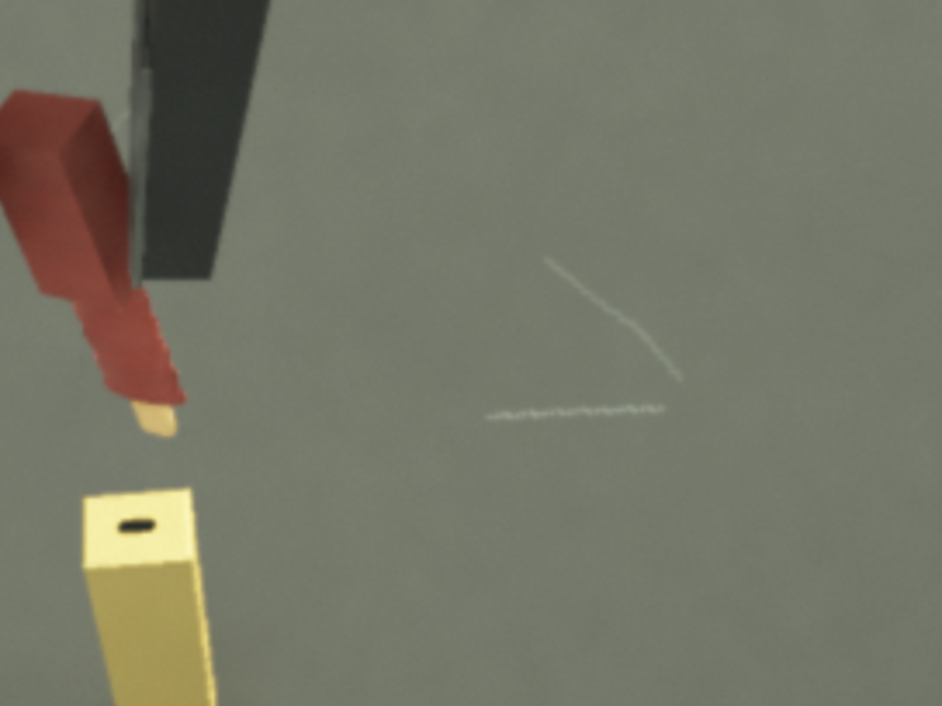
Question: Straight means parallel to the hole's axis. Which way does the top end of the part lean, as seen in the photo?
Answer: Left
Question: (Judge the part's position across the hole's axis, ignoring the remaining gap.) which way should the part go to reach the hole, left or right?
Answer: left
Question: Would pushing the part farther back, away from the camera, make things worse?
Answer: No
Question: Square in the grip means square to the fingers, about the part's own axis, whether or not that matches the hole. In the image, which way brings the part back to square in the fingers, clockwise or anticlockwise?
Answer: anticlockwise
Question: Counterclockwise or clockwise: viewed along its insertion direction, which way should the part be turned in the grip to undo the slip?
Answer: It should be turned counterclockwise in the grip.
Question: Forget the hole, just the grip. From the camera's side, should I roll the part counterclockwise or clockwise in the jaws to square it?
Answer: counterclockwise
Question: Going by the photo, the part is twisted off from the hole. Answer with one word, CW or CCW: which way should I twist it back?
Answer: CCW
